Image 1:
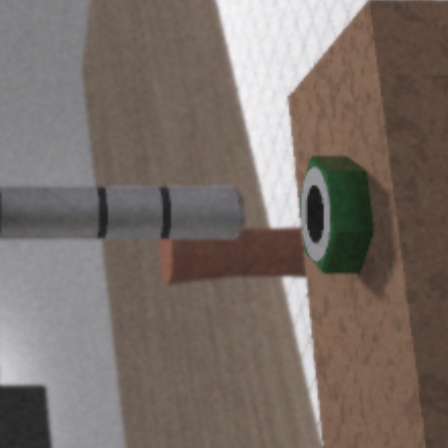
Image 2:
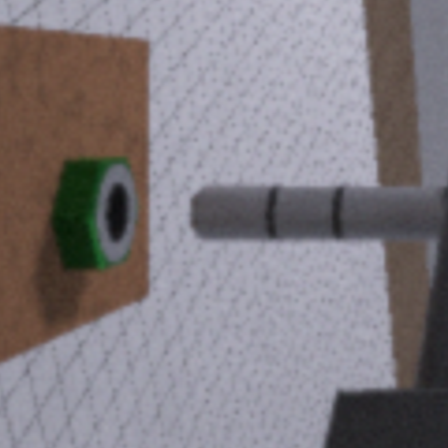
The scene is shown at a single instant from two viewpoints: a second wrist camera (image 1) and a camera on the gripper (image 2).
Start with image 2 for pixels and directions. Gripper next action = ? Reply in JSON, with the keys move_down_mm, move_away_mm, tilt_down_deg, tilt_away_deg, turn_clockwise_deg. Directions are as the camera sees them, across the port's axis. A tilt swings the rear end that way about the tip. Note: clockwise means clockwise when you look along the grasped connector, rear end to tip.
{"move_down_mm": 0.0, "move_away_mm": -0.1, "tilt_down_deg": 0, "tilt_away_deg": 0, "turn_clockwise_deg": 0}
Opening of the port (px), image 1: (315, 214)
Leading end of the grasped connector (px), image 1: (240, 213)
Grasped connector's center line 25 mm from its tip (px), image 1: (33, 212)
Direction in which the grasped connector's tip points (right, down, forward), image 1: [1.00, 0.00, 0.02]
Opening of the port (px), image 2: (117, 212)
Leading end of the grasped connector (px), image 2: (195, 212)
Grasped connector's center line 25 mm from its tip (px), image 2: (410, 213)
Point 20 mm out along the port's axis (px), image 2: (289, 212)
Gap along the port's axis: 9.1 mm
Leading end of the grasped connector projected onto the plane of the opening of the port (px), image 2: (117, 212)
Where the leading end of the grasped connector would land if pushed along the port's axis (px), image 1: (315, 213)

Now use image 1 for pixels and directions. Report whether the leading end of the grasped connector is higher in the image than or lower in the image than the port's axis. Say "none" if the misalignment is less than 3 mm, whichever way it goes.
none

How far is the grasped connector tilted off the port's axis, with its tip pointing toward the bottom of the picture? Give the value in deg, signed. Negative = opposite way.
0

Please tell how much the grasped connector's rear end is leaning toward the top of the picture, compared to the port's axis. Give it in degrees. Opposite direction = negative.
0
